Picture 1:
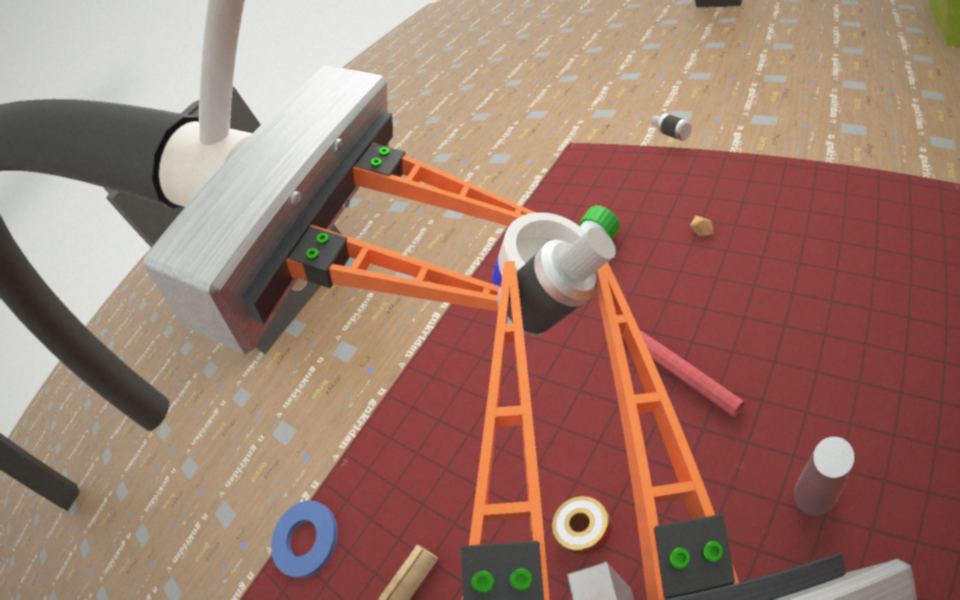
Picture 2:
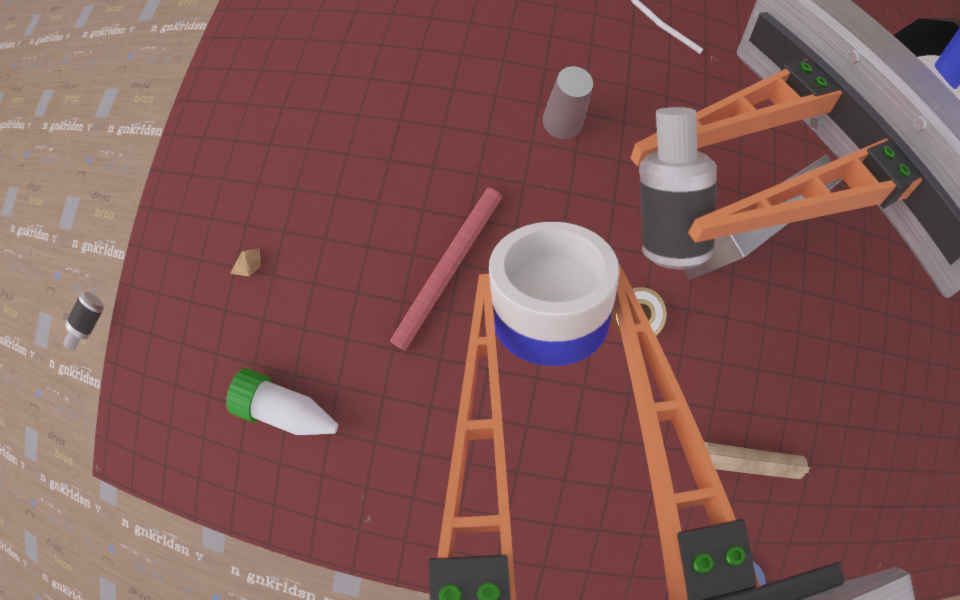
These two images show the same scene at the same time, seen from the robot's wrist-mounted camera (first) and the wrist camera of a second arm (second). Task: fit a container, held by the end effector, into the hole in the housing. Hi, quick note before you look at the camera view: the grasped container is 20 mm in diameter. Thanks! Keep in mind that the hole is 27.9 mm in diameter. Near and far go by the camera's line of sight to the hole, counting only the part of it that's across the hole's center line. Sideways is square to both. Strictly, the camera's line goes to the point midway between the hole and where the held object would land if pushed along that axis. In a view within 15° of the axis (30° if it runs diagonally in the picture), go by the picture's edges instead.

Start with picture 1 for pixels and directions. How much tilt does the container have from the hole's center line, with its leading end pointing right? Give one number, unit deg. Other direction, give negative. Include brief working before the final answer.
Leading end at [521, 310]
30 mm back along its center line: [579, 261]
If it were straight, that would be at [547, 252]
The difference has a component of 33.2 px right
At about 3.62 px/mm, that's 33.2 / 3.62 = 9.2 mm
Its back end leans asin(9.2 / 30) = 18° that way, so its leading end points left
Answer: -18
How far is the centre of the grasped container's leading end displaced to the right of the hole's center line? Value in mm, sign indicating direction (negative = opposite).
-1.0
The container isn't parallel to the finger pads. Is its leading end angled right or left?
left
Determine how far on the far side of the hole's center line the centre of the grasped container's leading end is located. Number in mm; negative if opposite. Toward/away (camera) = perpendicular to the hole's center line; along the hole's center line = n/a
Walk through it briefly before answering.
Picture 1: leading end at [521, 310], hole at [552, 248]
Picture 2: leading end at [678, 255], hole at [554, 263]
Let g be the gap along the axis, d the offset away from picture 1's camera, and s the offset to the right in picture 1
s ≈ -1.0 mm
In picture 1 it looks -22.3 mm out along the axis: 0.69 g + 0.72 d = -22.3
In picture 2 it looks 34.2 mm across the axis (right is positive): -1.0 d - 0.09 s = 34.2
Solving: g = 3.3 mm, d = -34.1 mm
Answer: -34.1
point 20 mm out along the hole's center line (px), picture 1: [569, 211]
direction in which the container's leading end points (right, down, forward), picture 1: [-0.49, 0.48, 0.73]
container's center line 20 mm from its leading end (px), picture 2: [678, 186]
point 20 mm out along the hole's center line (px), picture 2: [557, 206]
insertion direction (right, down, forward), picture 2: [0.07, 0.66, 0.75]
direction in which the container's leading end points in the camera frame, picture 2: [0.17, 0.85, 0.50]
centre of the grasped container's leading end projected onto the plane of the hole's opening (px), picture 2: [675, 264]
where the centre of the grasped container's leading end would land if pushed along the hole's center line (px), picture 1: [518, 316]
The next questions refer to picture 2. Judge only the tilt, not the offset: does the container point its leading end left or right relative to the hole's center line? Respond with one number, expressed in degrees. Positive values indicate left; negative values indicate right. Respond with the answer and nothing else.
-11
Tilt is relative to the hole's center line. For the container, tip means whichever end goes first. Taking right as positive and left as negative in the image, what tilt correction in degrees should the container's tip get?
-11°
